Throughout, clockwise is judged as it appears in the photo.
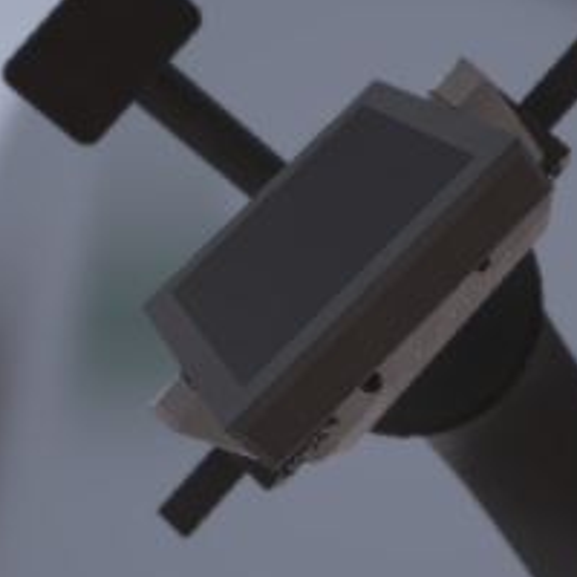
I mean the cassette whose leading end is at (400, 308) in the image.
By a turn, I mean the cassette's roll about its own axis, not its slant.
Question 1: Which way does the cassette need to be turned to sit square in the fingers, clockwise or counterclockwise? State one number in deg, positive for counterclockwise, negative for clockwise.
6

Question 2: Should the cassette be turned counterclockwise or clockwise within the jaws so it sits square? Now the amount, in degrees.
Counterclockwise, 6 degrees
